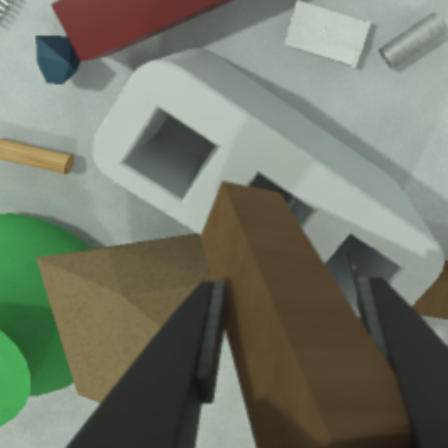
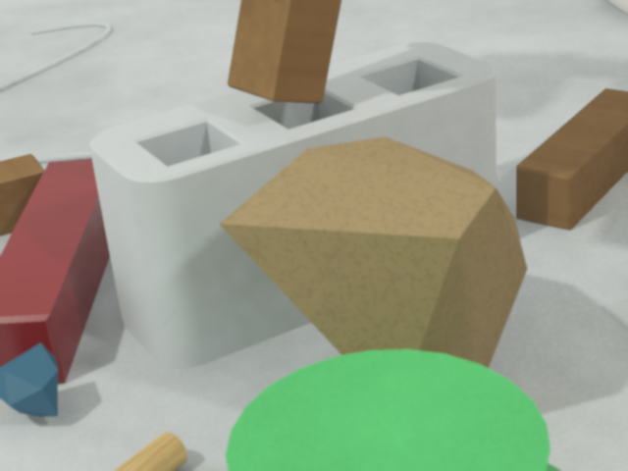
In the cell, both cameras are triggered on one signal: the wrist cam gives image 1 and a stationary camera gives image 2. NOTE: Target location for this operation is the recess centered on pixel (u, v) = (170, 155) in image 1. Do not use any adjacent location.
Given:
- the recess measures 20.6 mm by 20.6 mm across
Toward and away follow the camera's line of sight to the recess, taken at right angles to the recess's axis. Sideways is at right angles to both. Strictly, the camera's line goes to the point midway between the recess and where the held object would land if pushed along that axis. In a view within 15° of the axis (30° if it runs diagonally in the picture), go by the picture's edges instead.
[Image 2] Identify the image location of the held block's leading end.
(274, 95)
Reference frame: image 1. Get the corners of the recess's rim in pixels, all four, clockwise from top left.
(158, 107), (219, 147), (182, 201), (122, 163)
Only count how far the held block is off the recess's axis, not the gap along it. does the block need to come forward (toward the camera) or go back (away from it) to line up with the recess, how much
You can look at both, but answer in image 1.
forward, 4.7 mm
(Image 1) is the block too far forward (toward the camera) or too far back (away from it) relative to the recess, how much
too far back, 4.7 mm
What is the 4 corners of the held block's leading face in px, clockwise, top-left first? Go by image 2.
(230, 87), (276, 90), (318, 103), (272, 101)
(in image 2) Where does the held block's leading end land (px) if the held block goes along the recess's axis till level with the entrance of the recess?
(276, 115)
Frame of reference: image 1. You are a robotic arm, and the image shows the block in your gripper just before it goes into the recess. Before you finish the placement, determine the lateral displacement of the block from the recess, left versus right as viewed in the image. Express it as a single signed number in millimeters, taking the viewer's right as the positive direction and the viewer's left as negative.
+25.3 mm
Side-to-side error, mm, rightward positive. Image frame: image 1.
25.3 mm
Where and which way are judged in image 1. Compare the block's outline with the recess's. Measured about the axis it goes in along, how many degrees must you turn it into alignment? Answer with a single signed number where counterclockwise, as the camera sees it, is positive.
-13.2 degrees
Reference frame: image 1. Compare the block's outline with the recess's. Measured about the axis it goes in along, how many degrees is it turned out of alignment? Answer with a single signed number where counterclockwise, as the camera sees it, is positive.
+13.2 degrees
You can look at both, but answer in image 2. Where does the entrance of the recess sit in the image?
(188, 141)
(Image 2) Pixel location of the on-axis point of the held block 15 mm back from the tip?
(284, 39)
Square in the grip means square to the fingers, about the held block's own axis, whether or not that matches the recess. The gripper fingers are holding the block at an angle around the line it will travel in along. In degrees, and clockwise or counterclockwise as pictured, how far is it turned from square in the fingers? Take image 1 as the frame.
25.2 degrees, clockwise
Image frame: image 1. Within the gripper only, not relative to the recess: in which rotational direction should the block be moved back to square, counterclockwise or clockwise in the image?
Counterclockwise
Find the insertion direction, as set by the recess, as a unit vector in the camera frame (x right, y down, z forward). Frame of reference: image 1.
[0.00, -0.27, 0.96]
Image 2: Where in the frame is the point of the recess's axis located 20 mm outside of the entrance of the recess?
(177, 67)
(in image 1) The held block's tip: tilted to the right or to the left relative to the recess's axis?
left
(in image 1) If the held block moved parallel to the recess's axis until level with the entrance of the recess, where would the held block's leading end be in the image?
(242, 204)
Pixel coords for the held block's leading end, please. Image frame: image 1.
(240, 212)
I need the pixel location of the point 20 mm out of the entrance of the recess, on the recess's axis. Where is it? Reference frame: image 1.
(149, 180)
